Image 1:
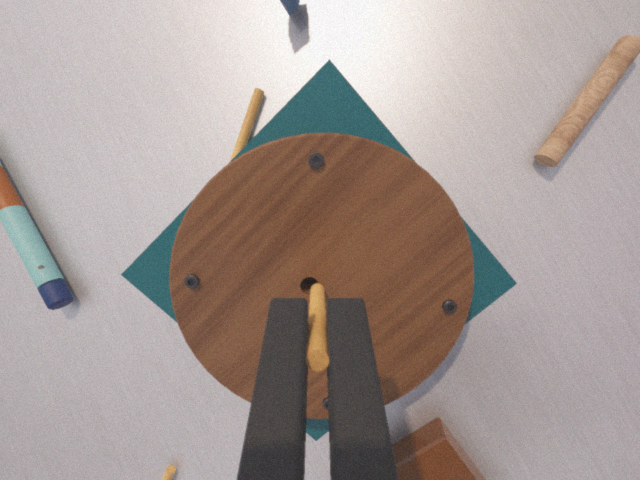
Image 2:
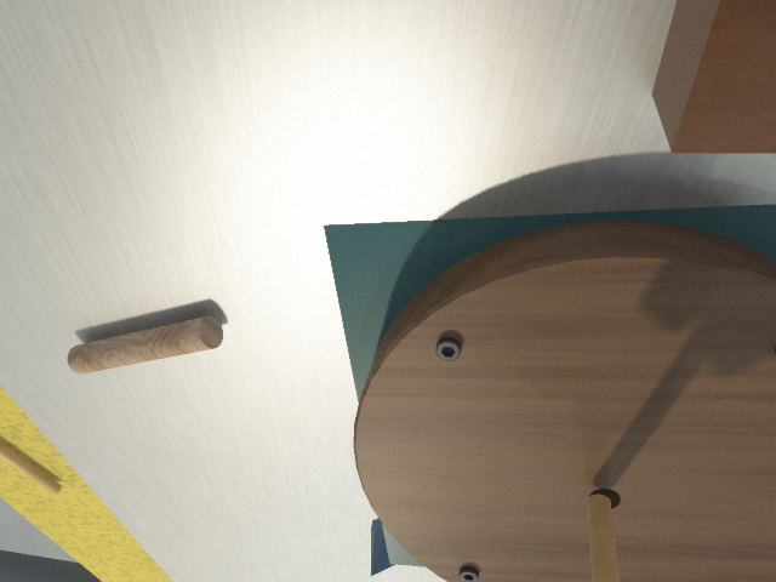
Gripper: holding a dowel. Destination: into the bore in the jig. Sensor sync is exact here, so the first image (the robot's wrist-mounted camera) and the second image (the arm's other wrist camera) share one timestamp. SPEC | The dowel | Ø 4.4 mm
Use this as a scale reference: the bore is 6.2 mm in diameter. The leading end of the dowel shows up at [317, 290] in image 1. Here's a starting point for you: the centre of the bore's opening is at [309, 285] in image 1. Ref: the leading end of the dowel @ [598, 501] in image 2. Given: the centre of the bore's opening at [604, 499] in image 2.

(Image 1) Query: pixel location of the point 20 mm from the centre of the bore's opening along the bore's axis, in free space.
[309, 313]
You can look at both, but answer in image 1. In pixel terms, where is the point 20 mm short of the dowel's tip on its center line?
[317, 312]
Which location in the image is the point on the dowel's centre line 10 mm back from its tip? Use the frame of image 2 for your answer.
[603, 548]
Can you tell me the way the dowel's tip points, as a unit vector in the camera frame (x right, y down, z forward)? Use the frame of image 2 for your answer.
[0.21, -0.56, 0.80]
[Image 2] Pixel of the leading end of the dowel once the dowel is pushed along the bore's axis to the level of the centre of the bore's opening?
[597, 491]
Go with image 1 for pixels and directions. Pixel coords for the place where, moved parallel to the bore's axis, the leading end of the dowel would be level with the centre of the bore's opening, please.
[317, 287]
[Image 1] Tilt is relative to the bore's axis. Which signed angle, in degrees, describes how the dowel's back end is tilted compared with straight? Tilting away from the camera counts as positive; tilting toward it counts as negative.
-5°
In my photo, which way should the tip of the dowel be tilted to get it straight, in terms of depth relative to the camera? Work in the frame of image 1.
Toward the camera
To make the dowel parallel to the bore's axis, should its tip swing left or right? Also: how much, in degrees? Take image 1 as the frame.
Left, 1°
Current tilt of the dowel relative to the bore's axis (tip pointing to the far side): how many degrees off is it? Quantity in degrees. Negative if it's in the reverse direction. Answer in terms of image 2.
-4
